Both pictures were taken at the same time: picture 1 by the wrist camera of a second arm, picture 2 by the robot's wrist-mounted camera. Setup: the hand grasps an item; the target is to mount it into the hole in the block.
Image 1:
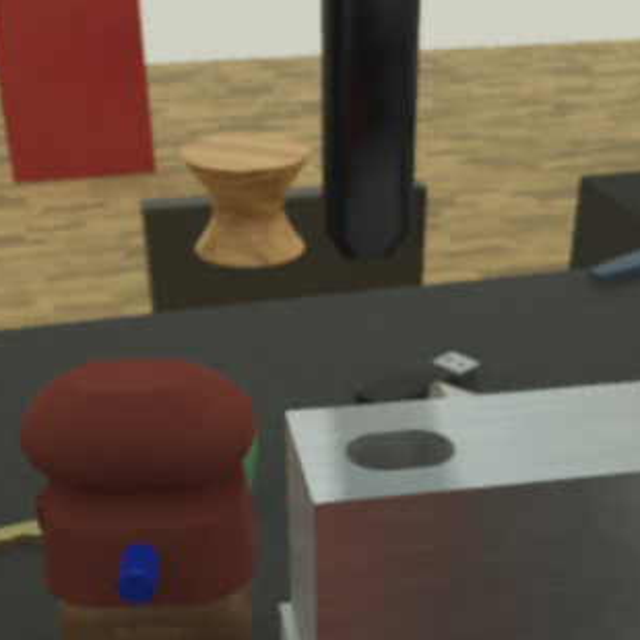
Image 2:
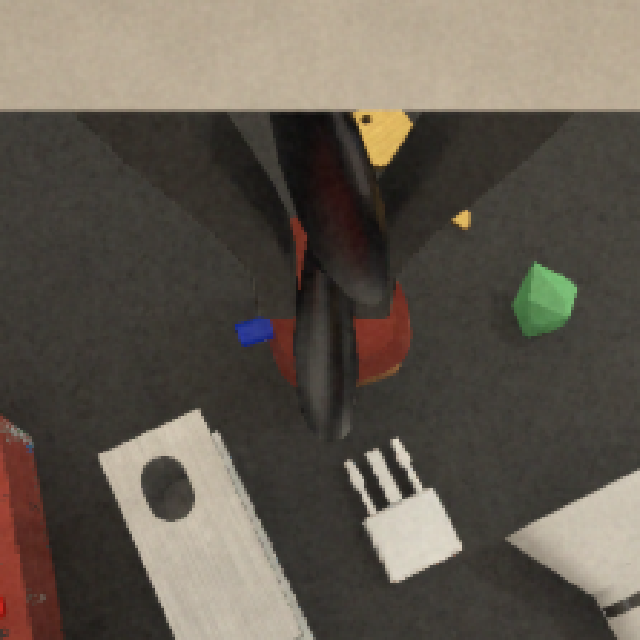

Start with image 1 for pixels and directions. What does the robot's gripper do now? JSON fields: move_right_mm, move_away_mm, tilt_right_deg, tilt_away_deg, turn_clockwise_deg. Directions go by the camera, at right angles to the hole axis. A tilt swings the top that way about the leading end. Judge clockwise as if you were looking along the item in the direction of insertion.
{"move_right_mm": 5.8, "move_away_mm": -38.3, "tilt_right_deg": 0, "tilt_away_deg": 0, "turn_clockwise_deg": 1}
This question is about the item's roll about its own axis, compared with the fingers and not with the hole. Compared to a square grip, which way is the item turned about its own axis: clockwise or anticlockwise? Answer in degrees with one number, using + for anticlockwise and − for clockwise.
27
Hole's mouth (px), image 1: [400, 449]
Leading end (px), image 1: [366, 253]
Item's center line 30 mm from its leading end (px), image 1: [370, 50]
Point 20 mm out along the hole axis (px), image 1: [405, 313]
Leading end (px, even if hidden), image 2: [325, 414]
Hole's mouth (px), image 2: [167, 488]
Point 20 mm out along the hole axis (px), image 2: [153, 474]
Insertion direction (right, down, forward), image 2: [0.00, 0.30, 0.95]
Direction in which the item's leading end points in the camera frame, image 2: [0.00, 0.30, 0.95]
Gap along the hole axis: 0.0140 m
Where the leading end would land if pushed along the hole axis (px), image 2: [325, 427]
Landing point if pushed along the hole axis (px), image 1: [365, 334]
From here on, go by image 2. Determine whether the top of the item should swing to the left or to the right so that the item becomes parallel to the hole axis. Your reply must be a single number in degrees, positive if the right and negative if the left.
0
